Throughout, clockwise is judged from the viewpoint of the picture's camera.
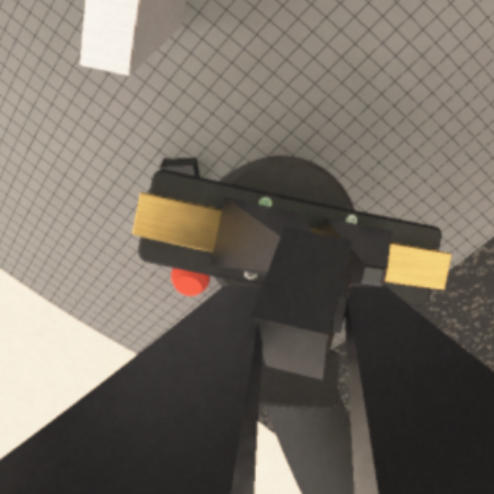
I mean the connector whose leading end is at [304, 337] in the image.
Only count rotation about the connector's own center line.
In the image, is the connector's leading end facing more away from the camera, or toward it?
Away
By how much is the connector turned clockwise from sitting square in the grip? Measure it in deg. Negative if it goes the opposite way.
15
